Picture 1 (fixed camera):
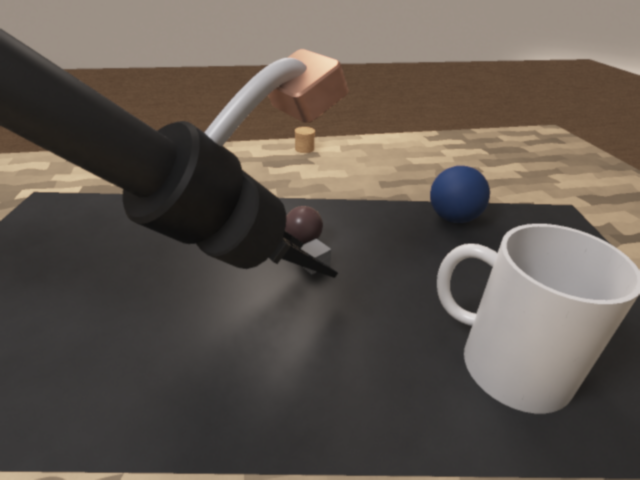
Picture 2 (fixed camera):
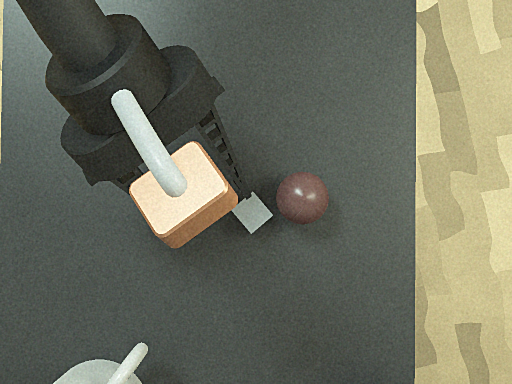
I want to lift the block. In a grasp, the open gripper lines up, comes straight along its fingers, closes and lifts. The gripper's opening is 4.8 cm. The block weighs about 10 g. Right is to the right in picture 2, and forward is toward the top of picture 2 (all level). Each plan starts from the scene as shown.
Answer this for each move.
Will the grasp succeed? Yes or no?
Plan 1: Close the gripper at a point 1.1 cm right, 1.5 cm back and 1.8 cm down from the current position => No
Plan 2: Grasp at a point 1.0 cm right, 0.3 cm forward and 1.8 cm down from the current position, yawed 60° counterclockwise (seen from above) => No
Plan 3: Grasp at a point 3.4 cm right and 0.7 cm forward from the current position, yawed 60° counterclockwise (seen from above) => No
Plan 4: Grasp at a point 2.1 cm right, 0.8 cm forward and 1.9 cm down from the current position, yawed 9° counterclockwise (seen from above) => Yes
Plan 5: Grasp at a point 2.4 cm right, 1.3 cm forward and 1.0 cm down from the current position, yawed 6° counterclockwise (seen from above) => Yes
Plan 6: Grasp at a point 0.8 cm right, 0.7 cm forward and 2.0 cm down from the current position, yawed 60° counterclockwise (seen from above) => No
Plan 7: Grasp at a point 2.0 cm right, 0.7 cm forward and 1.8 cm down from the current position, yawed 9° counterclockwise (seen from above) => Yes
